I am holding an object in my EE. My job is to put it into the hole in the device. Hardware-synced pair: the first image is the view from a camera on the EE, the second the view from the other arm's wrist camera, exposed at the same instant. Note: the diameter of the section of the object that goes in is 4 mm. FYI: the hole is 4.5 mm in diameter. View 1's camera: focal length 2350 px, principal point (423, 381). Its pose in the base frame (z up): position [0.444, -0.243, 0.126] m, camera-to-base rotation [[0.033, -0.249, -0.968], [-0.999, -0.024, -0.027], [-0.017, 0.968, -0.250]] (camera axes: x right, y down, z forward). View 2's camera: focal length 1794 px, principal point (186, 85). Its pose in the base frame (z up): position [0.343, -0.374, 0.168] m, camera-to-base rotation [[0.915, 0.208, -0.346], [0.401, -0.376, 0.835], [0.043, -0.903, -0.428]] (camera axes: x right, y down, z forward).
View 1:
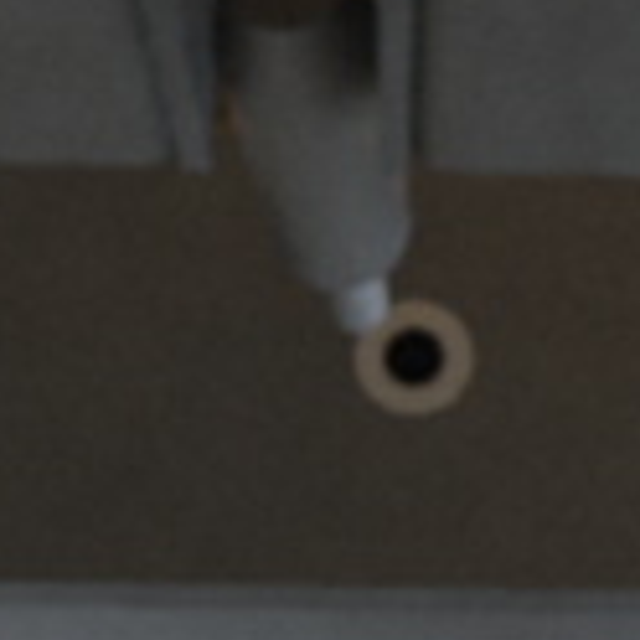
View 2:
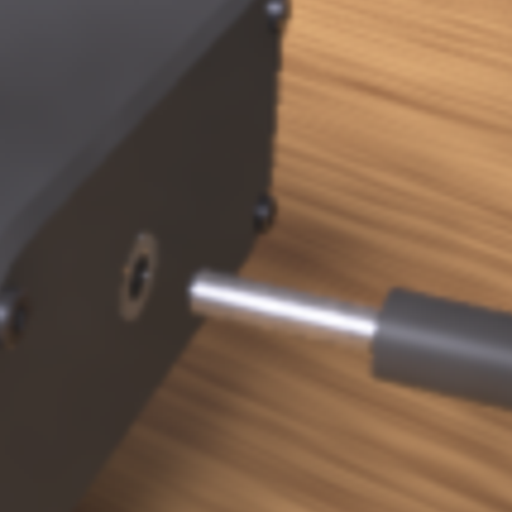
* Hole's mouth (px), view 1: (414, 357)
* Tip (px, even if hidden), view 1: (358, 306)
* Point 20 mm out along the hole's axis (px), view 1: (407, 272)
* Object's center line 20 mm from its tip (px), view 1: (337, 212)
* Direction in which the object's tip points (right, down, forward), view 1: [0.04, 0.25, 0.97]
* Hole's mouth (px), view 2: (138, 276)
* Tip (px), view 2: (193, 289)
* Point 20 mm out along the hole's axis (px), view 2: (351, 327)
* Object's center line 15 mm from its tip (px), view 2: (351, 325)
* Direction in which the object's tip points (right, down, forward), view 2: [-0.94, -0.18, 0.29]
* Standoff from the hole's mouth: 4 mm
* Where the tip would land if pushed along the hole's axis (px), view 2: (152, 280)
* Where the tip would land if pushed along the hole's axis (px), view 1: (361, 322)

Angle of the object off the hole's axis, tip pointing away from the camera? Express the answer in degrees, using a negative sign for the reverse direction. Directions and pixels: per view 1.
0

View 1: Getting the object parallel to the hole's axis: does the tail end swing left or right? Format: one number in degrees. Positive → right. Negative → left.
1

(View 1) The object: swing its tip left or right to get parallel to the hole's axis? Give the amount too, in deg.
1 degree left

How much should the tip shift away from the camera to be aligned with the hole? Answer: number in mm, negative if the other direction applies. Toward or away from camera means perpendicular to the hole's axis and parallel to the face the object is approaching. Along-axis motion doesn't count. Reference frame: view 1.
-3

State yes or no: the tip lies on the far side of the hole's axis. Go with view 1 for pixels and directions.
Yes

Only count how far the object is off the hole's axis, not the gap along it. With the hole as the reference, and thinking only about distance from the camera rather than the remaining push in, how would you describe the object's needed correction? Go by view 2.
Closer to the camera

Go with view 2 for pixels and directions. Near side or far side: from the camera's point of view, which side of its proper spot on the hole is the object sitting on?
Far side
